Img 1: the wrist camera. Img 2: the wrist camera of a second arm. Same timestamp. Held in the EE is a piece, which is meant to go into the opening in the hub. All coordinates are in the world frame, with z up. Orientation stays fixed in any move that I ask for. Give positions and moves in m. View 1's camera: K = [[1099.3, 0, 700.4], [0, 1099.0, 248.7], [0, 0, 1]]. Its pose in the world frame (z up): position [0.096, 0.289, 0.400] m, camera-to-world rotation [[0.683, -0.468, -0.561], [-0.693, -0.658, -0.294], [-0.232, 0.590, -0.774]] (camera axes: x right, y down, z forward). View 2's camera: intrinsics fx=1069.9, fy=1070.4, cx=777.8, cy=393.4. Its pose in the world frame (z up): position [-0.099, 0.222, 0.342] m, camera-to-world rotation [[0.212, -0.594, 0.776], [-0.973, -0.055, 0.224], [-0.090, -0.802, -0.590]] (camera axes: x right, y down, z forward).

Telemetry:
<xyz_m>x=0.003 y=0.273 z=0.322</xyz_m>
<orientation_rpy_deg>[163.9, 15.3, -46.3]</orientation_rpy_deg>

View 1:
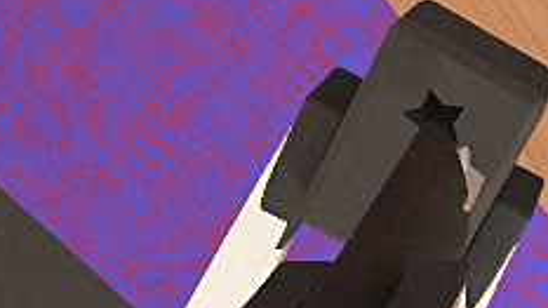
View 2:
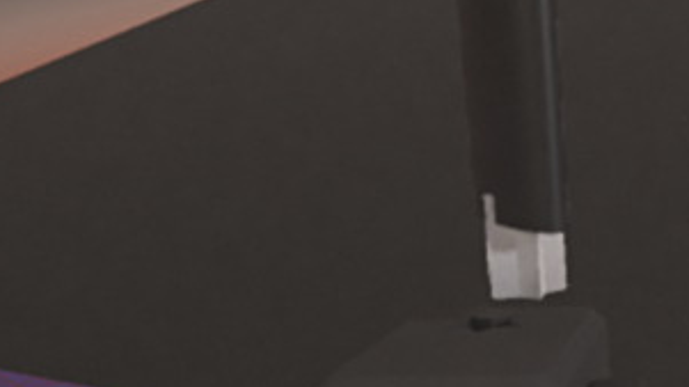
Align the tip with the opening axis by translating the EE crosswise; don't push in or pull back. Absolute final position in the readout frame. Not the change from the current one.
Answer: x=0.005 y=0.279 z=0.321
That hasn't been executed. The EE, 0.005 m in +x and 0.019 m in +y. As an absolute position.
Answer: x=0.008 y=0.292 z=0.322
